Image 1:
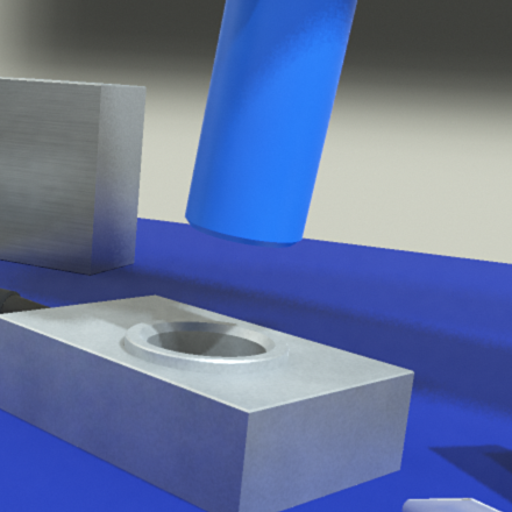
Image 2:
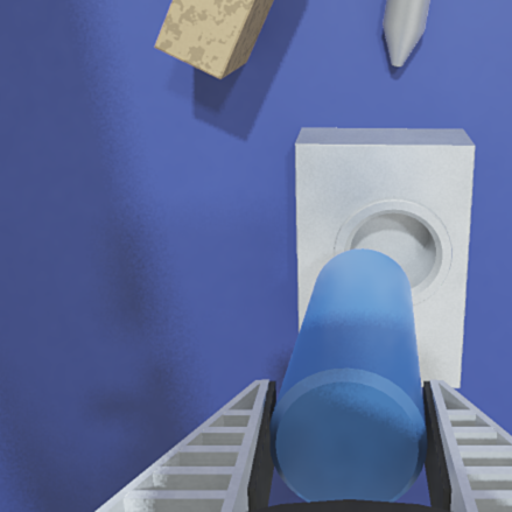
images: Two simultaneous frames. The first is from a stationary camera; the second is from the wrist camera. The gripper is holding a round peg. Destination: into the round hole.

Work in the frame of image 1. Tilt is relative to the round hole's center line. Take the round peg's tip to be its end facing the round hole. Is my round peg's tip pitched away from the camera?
Yes.
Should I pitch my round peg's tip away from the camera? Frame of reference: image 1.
No.
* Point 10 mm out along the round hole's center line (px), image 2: [394, 268]
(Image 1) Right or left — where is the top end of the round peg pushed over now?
It is pushed over to the right.
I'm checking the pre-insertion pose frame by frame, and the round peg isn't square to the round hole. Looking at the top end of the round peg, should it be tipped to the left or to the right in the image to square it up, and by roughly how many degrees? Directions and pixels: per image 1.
To the left, about 6.3°
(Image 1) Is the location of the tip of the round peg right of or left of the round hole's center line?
Right
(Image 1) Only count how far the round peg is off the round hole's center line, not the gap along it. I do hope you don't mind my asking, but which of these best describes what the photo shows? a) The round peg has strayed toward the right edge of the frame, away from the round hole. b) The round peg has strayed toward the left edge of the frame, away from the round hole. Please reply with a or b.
a
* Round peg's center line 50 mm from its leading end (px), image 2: [354, 374]
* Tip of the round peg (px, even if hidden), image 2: [362, 293]
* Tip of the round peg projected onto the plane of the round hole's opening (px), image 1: [232, 332]
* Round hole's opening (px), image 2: [393, 256]
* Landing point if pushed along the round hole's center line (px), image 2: [362, 258]
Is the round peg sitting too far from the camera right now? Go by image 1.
Yes
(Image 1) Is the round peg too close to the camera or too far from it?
Too far
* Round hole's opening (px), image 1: [206, 338]
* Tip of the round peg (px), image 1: [241, 233]
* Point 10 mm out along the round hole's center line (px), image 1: [210, 299]
